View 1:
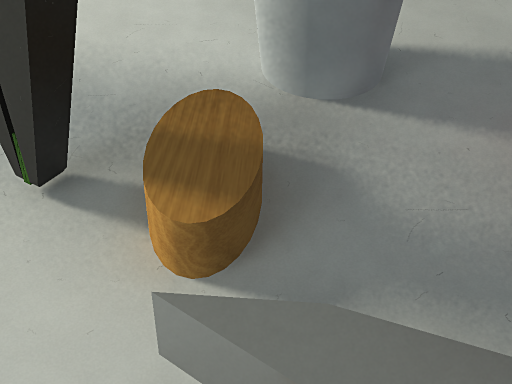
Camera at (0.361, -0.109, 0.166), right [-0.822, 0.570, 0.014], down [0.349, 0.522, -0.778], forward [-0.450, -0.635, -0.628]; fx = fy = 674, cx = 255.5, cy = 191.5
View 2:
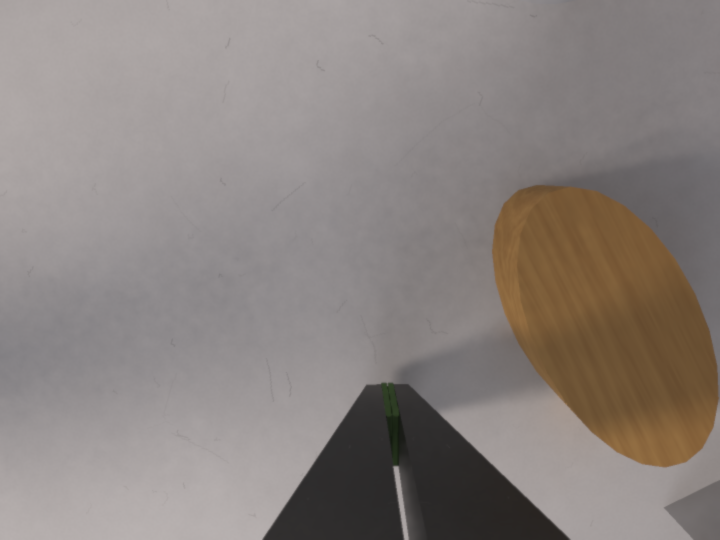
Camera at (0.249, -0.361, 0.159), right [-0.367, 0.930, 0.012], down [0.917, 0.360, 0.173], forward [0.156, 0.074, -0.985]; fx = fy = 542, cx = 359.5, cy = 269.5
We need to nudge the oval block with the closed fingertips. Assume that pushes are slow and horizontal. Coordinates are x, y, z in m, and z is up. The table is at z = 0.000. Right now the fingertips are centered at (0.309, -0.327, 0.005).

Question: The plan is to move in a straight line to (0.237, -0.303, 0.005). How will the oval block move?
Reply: It slides, and turns clockwise by about 45° (seen from above).

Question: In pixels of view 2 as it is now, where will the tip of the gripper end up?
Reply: (559, 212)

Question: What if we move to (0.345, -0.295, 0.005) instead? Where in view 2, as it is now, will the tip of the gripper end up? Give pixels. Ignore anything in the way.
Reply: (436, 538)
